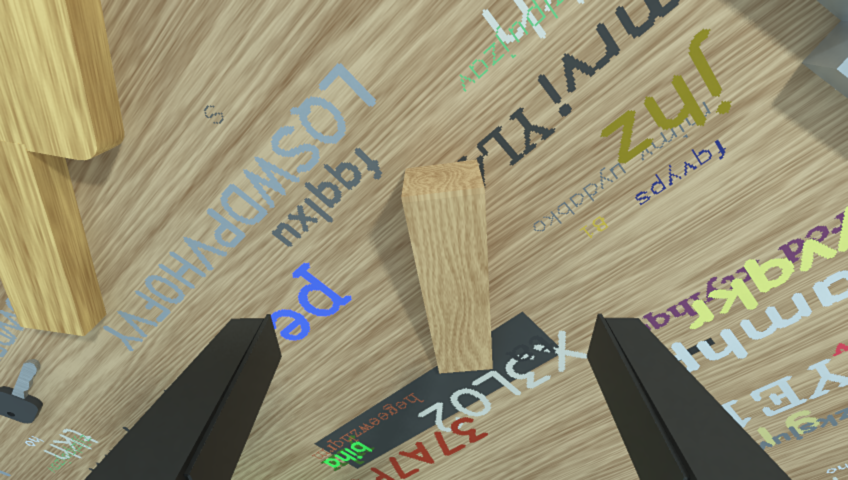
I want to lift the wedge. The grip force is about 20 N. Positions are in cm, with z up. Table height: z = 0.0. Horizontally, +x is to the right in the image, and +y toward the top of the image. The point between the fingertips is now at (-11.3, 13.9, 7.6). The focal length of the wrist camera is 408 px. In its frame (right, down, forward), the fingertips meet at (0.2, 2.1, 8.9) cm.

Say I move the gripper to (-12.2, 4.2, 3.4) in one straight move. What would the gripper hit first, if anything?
Nothing

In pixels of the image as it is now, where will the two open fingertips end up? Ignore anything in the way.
(329, 433) and (489, 433)

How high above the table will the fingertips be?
3.4 cm
